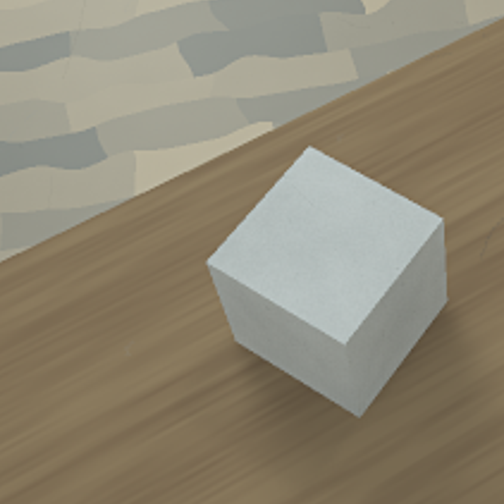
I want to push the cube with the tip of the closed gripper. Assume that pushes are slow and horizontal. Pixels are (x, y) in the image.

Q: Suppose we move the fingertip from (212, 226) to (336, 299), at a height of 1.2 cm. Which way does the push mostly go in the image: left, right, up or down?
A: right

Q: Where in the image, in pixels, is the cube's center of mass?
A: (334, 282)

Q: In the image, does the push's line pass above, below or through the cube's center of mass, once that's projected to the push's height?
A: Through it

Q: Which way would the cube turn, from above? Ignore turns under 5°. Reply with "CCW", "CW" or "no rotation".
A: no rotation
